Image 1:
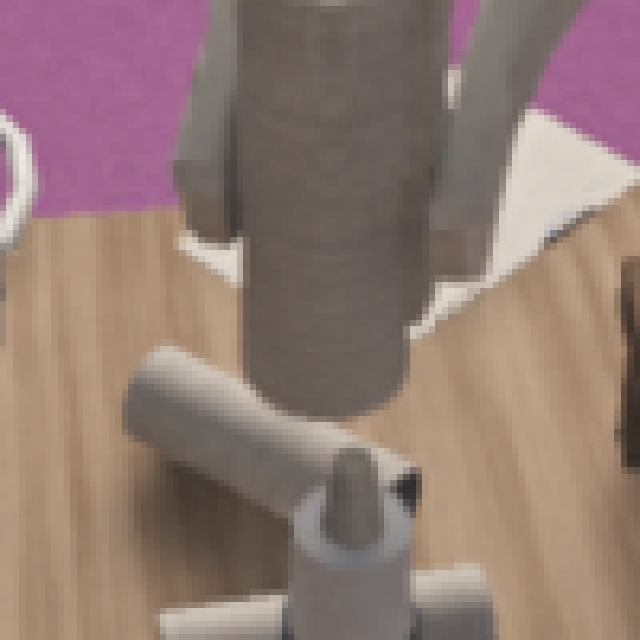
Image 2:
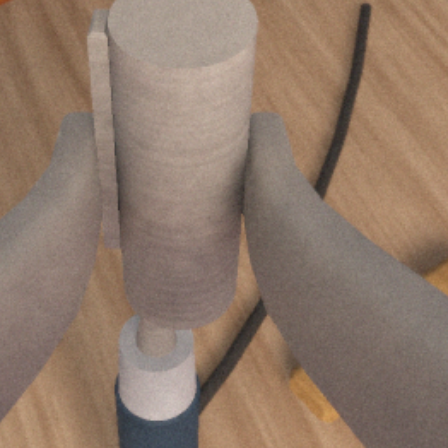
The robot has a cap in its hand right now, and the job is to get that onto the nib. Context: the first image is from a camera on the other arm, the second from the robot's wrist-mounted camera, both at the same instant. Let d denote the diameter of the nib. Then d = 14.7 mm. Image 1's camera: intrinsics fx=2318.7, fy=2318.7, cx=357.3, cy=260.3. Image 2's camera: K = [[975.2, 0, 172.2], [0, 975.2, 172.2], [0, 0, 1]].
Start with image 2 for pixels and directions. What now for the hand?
Shift the cap 4.1 mm left and 3.1 mm away from the camera. Then push it straight on.
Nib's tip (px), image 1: (354, 459)
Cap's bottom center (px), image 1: (325, 365)
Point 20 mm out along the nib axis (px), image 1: (358, 323)
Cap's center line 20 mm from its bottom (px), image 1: (327, 221)
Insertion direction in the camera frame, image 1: [-0.02, 0.76, 0.65]
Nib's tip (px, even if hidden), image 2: (155, 305)
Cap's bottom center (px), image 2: (180, 283)
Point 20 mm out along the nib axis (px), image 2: (153, 230)
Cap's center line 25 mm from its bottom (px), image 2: (181, 177)
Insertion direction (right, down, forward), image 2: [0.00, 0.68, 0.73]
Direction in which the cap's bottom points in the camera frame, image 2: [0.00, 0.68, 0.73]
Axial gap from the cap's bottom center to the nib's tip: 10.4 mm
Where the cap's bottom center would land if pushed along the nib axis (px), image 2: (179, 320)
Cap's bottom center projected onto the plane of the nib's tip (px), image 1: (324, 433)
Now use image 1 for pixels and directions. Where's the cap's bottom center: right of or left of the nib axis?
Left
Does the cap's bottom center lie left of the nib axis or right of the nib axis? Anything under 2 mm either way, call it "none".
Left
